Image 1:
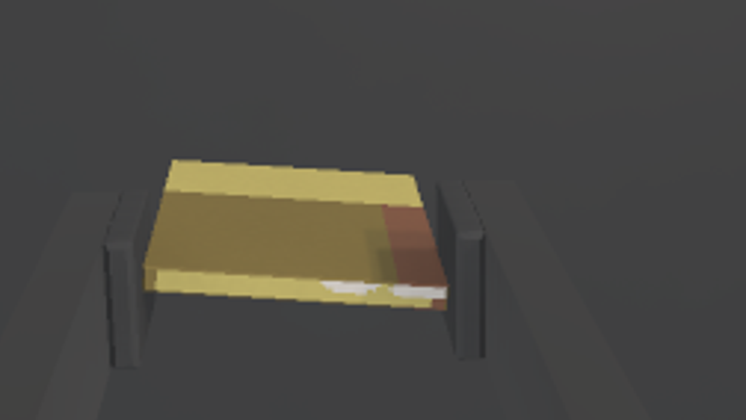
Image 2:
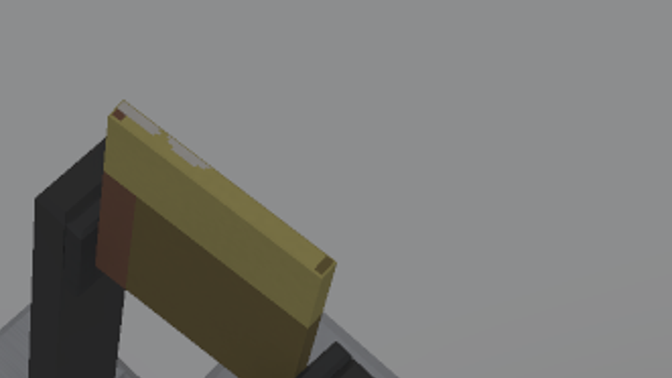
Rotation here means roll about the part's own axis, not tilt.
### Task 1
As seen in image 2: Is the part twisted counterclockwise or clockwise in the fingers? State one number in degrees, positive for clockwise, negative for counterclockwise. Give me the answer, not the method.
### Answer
-6
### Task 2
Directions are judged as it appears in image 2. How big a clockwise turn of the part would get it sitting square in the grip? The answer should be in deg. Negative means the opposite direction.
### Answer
6
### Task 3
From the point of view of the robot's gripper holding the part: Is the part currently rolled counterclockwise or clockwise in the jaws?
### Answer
clockwise
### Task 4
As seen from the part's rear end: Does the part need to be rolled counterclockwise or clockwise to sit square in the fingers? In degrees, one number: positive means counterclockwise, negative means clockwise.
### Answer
6
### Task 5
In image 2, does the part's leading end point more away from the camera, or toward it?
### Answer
toward
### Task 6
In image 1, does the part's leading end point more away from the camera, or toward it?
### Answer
away
